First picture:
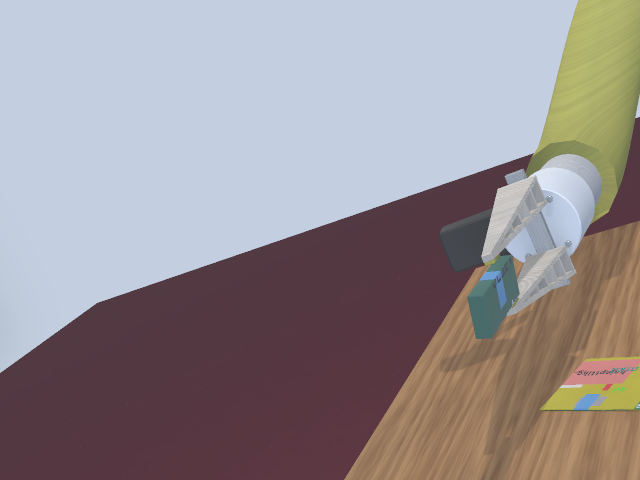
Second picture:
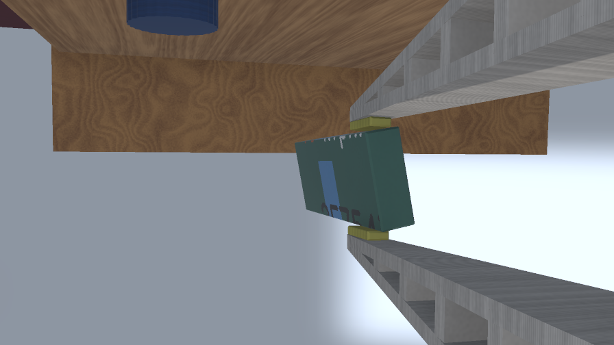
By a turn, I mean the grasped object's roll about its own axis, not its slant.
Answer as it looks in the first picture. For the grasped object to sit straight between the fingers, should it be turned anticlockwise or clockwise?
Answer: anticlockwise
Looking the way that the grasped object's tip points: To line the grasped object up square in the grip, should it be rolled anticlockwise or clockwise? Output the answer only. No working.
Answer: clockwise
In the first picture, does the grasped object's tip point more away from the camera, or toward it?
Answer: toward
